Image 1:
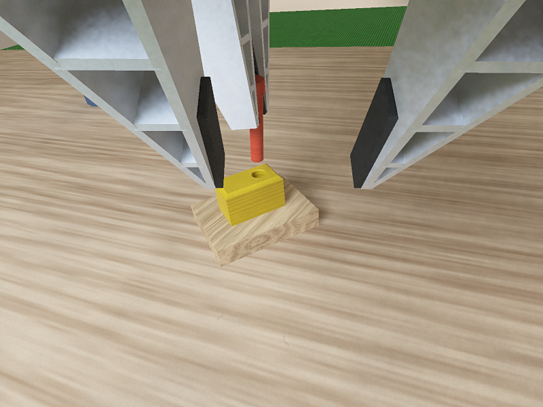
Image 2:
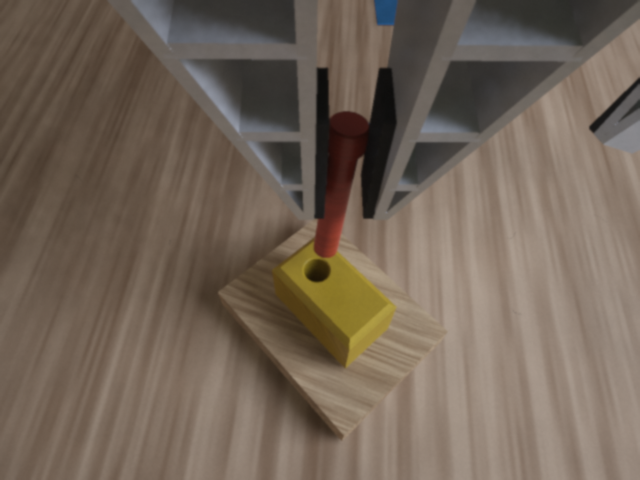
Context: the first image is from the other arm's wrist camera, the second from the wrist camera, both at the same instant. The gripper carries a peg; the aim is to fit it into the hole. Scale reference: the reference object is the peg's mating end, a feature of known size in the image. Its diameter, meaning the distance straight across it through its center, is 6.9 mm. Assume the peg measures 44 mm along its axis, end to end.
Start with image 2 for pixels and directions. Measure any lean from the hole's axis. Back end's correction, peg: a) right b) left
b
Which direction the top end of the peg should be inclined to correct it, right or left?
It should be inclined to the left.
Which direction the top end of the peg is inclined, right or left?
It is inclined to the right.
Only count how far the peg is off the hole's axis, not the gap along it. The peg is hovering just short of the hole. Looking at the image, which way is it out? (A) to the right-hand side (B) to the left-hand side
A
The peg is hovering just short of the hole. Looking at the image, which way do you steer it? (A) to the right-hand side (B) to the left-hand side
B
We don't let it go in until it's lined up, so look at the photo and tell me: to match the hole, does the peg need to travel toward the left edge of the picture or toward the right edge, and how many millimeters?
Toward the left edge, 2.3 mm
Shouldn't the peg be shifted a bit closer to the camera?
Yes
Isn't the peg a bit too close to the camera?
No
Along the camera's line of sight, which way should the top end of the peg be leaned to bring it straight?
Toward the camera
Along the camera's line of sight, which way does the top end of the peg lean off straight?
Away from the camera
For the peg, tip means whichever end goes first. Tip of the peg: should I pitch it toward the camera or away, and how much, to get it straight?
Away, 7.6°
